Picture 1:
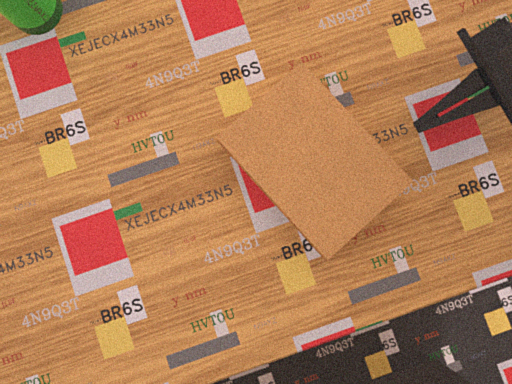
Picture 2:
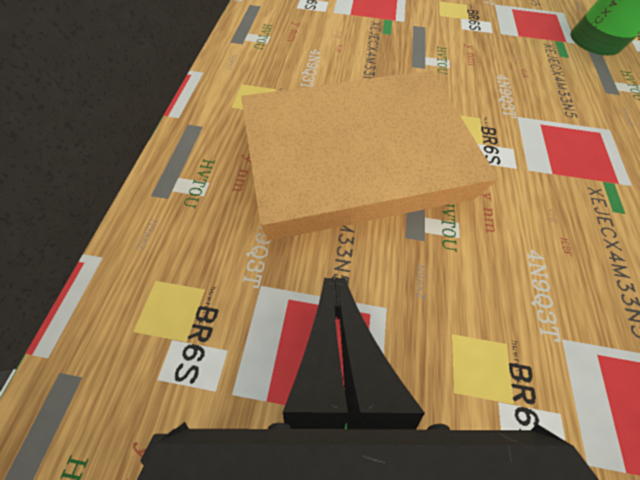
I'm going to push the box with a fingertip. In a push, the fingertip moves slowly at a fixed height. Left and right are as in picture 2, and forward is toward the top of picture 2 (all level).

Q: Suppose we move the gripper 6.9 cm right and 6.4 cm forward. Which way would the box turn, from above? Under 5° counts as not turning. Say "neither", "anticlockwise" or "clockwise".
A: anticlockwise

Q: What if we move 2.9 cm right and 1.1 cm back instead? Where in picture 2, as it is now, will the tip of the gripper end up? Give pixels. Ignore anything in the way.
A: (391, 304)

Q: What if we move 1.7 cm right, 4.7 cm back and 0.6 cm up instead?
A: (378, 390)
